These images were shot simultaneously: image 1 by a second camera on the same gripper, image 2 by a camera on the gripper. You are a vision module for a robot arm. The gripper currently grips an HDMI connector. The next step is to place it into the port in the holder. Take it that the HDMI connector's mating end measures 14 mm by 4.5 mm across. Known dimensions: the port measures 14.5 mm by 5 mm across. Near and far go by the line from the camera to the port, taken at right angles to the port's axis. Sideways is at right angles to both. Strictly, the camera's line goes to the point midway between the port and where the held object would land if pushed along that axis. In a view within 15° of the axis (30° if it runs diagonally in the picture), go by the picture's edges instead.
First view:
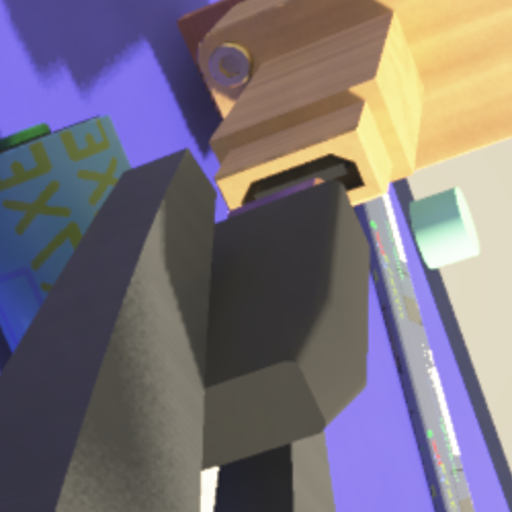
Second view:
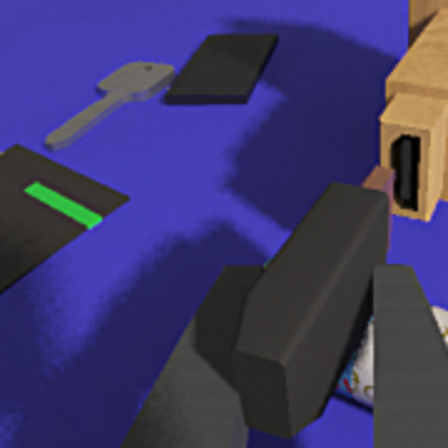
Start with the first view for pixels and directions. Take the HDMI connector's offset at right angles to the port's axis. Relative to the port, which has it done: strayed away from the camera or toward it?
toward

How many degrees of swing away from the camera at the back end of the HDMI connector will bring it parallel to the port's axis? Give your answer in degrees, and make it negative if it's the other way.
+3

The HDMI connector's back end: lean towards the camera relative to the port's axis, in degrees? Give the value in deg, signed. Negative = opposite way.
+3

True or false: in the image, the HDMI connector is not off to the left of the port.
False

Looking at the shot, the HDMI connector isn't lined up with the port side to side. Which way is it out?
Left

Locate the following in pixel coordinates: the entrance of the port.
(298, 187)

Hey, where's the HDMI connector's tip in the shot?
(281, 212)

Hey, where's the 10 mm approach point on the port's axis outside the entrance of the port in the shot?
(285, 220)

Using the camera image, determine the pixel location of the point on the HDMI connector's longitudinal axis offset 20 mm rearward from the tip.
(261, 293)

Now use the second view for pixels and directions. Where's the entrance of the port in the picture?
(404, 172)

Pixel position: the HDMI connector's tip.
(378, 206)

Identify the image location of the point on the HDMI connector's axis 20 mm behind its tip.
(330, 284)

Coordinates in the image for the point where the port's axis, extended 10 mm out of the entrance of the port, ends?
(385, 207)

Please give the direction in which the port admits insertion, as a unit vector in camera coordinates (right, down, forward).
[0.32, -0.66, 0.69]

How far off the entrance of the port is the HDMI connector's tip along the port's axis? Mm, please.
10.0 mm

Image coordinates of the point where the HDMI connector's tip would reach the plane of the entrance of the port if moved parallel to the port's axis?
(397, 172)

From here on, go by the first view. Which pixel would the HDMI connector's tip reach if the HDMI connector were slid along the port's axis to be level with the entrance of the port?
(294, 178)

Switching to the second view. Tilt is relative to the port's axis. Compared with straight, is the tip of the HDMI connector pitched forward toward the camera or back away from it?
The tip is pitched back away from the camera.

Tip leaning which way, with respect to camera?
Away from the camera.
